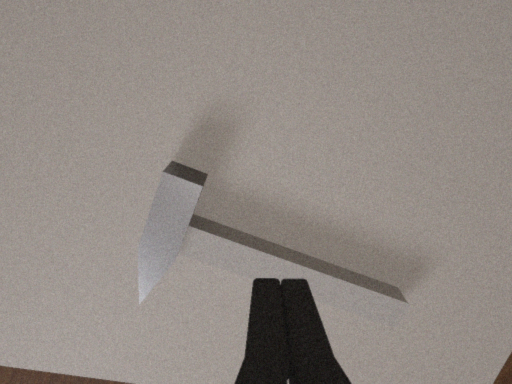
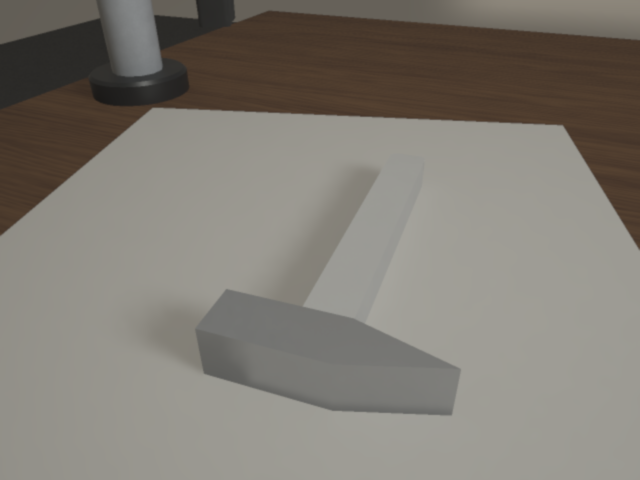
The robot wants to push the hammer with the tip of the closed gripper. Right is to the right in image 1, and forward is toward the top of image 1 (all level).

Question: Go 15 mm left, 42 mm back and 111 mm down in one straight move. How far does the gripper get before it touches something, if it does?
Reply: About 111 mm
